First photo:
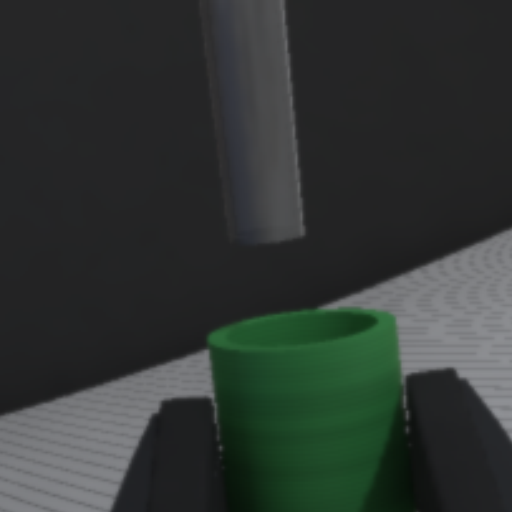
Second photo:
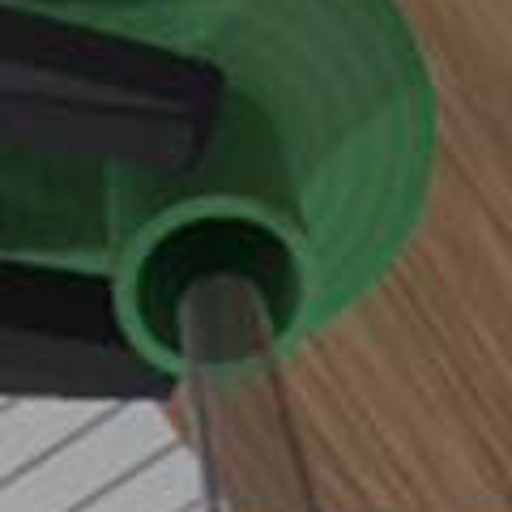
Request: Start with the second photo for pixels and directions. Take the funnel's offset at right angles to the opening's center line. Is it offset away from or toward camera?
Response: Toward
